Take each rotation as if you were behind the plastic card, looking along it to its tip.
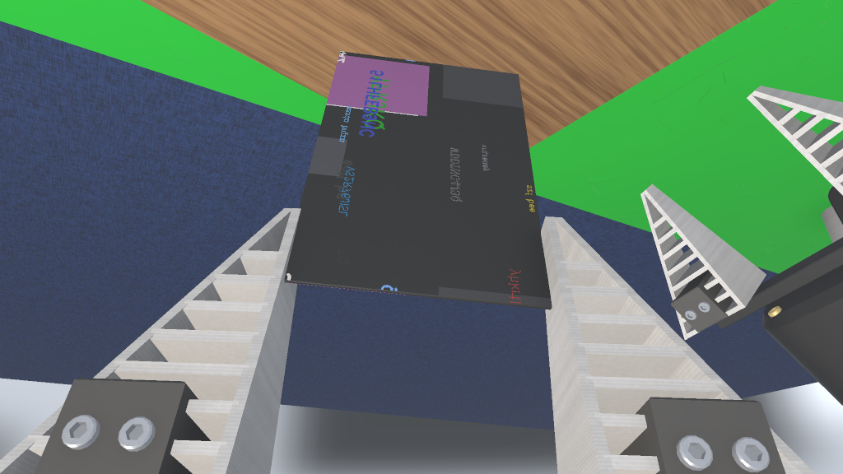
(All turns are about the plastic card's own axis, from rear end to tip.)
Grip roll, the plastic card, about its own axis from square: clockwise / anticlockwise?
Clockwise
